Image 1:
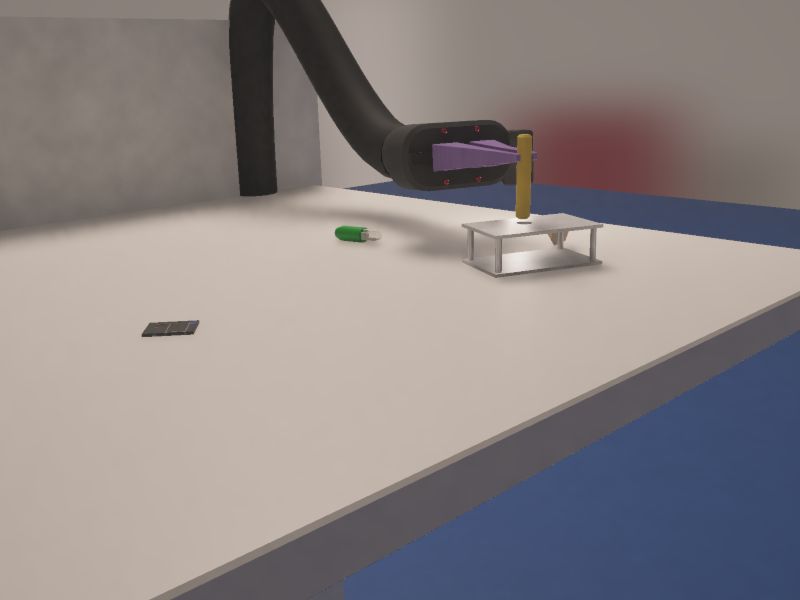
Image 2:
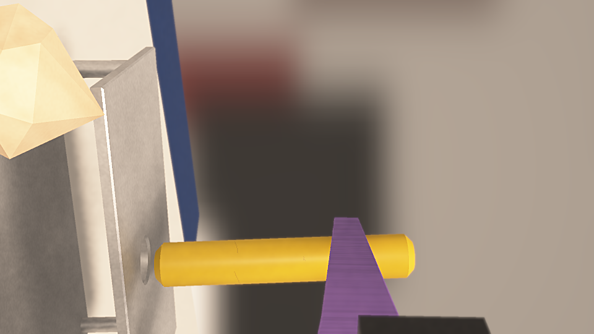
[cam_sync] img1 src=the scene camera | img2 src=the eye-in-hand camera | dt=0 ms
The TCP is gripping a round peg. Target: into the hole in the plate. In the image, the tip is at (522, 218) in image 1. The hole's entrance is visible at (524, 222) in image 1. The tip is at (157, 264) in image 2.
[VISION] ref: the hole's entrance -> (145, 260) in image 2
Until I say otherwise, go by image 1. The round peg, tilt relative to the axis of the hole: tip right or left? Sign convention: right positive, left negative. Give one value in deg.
-1

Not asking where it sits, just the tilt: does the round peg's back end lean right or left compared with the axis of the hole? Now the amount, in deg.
right, 1°

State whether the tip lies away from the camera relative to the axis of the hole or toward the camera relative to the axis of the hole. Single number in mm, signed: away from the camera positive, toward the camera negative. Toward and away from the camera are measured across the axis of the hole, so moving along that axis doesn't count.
1.2

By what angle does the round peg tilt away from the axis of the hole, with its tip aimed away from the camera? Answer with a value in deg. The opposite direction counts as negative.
-1
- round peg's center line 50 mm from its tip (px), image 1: (524, 156)
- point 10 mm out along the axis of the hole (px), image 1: (524, 210)
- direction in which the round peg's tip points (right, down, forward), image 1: [0.01, 0.97, 0.25]
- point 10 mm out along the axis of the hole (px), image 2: (183, 259)
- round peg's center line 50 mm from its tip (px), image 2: (347, 257)
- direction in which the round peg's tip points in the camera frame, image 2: [-1.00, 0.03, -0.02]
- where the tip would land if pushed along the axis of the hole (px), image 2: (144, 265)
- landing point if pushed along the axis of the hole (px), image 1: (522, 222)

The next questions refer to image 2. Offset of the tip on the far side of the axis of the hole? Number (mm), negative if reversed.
-1.3
